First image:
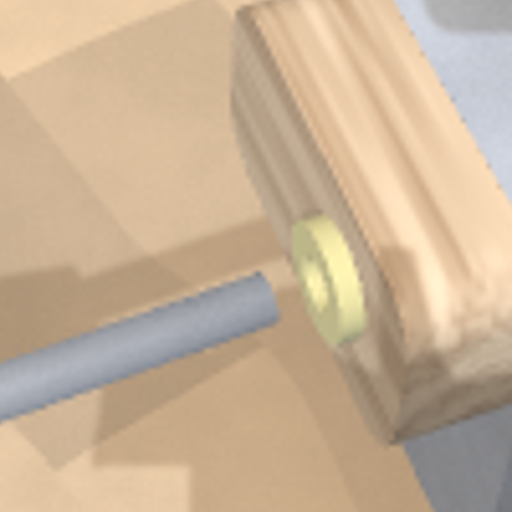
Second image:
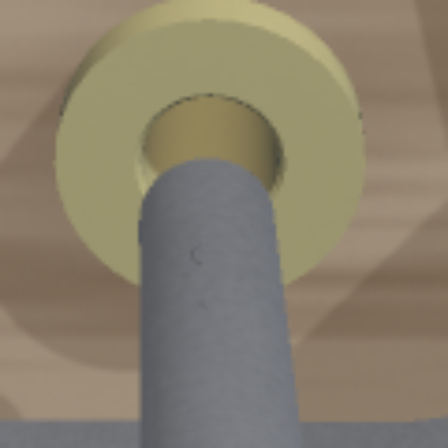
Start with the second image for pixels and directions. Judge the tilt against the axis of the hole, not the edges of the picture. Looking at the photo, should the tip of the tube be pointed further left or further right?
It should be pointed further right.
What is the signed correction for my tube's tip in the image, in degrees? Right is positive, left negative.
3°
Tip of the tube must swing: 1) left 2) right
2
